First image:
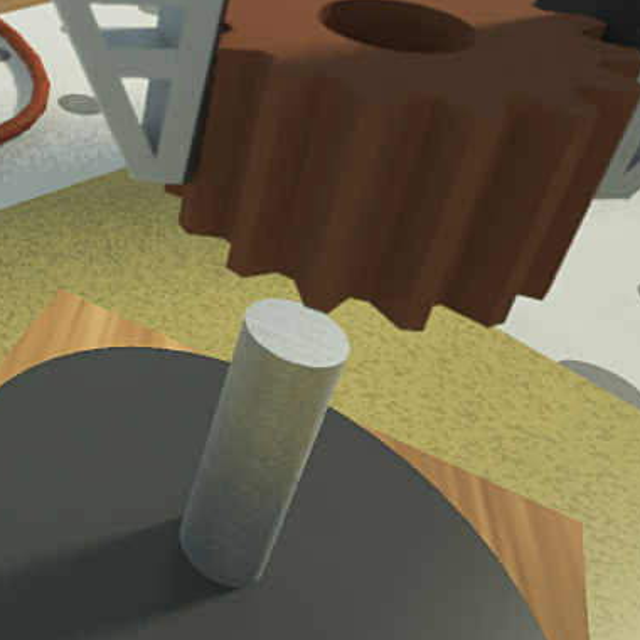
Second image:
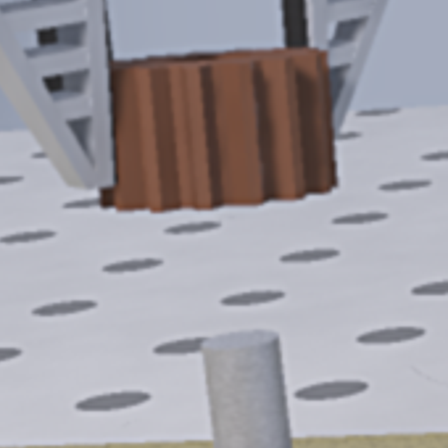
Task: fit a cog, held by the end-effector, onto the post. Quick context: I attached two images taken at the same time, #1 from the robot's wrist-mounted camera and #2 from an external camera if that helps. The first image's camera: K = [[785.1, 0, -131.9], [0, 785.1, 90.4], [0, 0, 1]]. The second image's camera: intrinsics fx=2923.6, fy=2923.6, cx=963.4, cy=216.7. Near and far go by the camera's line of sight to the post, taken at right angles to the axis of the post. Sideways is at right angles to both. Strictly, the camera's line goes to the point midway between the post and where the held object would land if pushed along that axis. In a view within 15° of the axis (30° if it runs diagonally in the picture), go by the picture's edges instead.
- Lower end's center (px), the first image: (340, 207)
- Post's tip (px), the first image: (296, 331)
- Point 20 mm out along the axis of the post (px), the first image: (341, 201)
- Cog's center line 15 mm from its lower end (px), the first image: (376, 87)
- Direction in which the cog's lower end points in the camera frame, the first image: [0.05, 0.88, 0.47]
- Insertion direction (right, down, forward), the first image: [-0.01, 0.89, 0.45]
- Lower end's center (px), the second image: (220, 196)
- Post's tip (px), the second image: (240, 339)
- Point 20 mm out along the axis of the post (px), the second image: (224, 215)
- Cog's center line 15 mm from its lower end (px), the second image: (211, 101)
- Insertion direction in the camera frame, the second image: [0.07, 0.98, 0.20]
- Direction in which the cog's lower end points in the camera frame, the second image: [0.05, 0.99, 0.13]
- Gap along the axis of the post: 22.1 mm
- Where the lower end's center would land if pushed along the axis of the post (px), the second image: (237, 332)
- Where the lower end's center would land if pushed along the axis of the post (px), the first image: (289, 356)

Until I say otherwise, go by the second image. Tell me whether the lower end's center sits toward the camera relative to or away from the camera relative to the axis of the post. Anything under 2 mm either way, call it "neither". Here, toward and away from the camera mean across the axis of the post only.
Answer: Away

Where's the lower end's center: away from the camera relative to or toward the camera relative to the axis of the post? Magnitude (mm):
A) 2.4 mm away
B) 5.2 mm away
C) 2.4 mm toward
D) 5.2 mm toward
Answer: B

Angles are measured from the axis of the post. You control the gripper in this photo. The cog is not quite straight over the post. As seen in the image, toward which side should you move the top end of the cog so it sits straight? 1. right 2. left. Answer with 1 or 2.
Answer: 2

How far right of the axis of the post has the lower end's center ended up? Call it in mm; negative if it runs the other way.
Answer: -0.4

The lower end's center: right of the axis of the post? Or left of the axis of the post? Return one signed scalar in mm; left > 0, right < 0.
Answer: 0.4

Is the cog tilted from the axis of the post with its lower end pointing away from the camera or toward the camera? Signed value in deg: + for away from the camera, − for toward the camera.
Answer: -3

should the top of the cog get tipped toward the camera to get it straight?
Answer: yes

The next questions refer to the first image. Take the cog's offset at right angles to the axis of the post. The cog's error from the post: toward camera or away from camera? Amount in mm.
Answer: Toward camera, 5.2 mm.

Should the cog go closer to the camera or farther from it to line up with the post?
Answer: Farther
